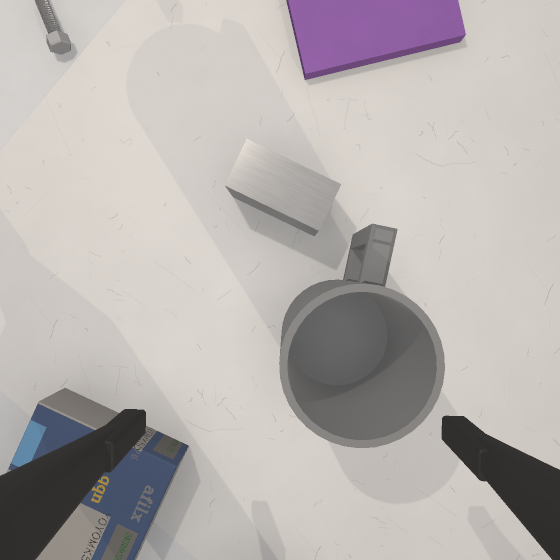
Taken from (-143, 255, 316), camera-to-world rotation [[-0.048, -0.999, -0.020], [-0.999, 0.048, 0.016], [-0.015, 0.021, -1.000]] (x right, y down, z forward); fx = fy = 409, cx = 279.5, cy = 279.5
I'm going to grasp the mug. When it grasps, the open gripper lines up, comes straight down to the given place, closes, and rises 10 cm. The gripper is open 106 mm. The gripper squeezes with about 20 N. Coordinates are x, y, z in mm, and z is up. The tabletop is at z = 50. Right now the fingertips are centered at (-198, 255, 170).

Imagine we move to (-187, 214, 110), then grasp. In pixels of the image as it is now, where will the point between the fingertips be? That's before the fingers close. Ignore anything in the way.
(372, 356)

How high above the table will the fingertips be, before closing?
60 mm

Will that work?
Yes

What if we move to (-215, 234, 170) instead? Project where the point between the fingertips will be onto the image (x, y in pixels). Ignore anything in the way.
(354, 470)
